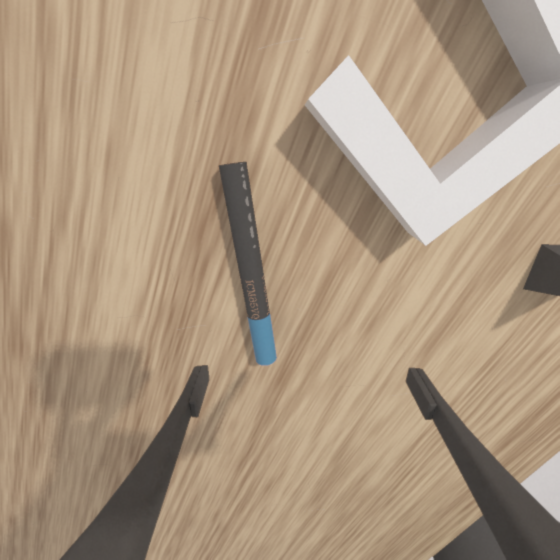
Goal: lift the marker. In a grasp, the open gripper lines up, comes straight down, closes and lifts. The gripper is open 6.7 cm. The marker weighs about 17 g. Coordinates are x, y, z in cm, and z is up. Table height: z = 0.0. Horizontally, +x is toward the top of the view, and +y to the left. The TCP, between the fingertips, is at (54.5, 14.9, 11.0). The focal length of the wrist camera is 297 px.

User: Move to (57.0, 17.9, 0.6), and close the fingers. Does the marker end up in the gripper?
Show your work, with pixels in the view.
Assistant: Open fingertips: (193, 221) and (301, 222)
Their height above the table: 0.6 cm
Way in: clear.
The fingers overlap it by 1.0 cm from their tips.
Width at the pads: 1.5 cm
Once gripped, the pads press on it about 5° from head-on.
Weight: about 17 g
Center of mass: (252, 276), 3.6 cm horizontally from the middle of where it's gripped
The pads can hold that.
Answer: Yes.
